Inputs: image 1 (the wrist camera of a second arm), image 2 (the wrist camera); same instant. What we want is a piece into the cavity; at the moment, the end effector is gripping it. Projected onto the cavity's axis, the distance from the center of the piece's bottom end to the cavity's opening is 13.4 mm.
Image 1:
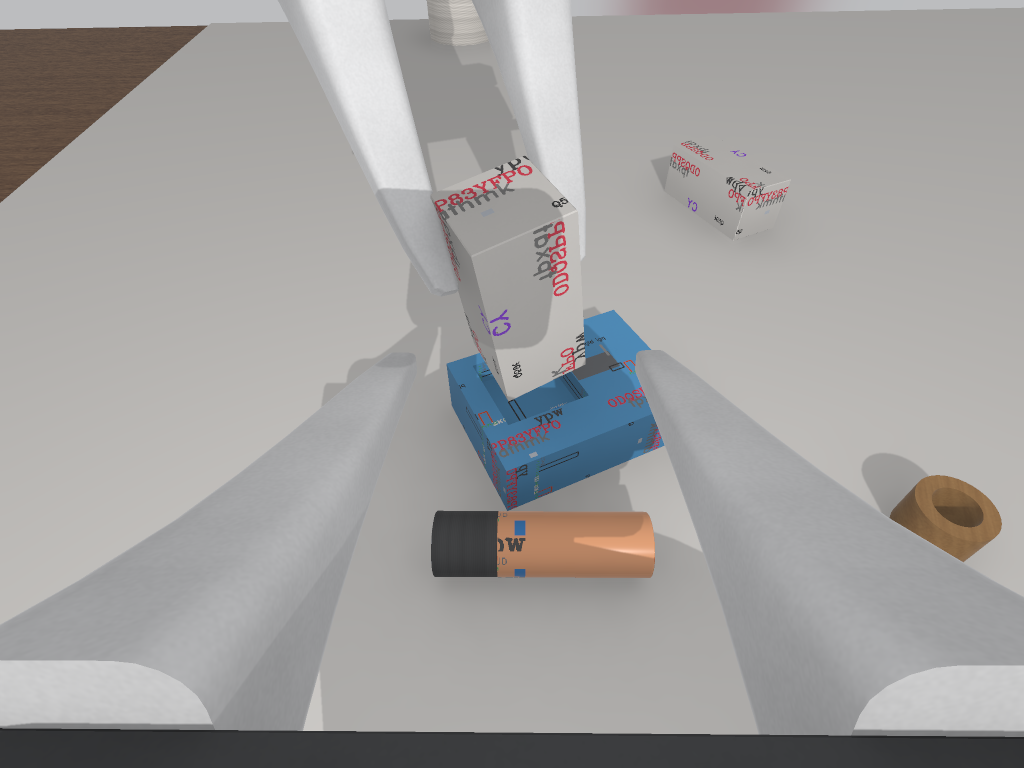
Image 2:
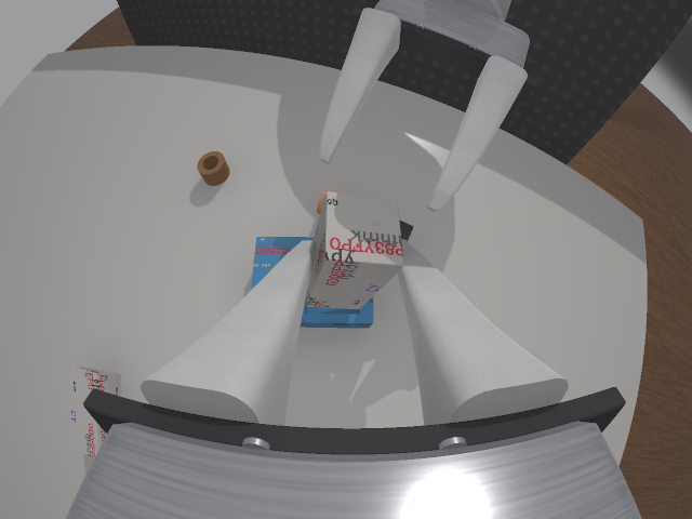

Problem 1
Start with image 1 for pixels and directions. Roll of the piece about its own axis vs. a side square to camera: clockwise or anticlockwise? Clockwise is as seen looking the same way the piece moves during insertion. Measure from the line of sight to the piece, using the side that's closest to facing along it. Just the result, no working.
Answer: Anticlockwise
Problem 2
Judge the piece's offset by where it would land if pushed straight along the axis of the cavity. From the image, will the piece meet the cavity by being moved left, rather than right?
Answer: No
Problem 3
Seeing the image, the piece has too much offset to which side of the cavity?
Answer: The left
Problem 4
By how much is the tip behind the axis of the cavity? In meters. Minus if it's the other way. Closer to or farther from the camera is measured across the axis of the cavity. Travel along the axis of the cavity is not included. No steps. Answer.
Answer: 0.0004
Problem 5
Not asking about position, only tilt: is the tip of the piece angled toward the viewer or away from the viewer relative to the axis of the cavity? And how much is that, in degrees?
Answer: Away, 9°
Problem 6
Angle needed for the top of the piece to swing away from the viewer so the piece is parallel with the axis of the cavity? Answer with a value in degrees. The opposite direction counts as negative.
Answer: 9
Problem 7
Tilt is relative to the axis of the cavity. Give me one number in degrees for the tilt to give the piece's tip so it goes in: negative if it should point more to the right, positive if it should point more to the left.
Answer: +7°
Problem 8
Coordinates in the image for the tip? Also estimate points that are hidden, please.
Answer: [528, 354]
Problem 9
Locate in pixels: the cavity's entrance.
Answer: [529, 380]
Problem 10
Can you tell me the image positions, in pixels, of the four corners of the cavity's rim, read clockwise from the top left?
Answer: [472, 365], [547, 341], [589, 395], [508, 425]
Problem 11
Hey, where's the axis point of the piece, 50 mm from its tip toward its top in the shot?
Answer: [508, 249]
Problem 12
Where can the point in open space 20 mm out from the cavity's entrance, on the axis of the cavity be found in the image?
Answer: [530, 341]
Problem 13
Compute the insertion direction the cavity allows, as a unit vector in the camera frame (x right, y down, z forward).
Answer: [0.01, 0.68, 0.73]
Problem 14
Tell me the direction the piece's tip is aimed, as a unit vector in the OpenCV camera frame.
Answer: [0.14, 0.57, 0.81]
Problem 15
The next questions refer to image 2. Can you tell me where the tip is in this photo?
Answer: [333, 283]
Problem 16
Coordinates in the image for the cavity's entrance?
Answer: [332, 287]
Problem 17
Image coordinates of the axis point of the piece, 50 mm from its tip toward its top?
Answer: [354, 245]
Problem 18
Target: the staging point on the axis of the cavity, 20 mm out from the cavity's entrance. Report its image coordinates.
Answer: [332, 278]
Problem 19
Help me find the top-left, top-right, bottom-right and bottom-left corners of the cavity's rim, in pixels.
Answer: [307, 262], [358, 262], [359, 314], [305, 313]
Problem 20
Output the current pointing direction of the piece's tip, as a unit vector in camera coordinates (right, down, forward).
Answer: [-0.22, 0.40, 0.89]
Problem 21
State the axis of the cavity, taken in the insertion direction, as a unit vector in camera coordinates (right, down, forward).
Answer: [-0.04, 0.34, 0.94]
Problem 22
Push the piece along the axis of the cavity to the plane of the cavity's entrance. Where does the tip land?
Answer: [333, 288]
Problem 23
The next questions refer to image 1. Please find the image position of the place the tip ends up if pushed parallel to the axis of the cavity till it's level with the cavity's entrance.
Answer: [527, 379]
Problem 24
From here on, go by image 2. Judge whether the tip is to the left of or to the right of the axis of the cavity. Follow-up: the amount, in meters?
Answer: Right, 0.0004 m
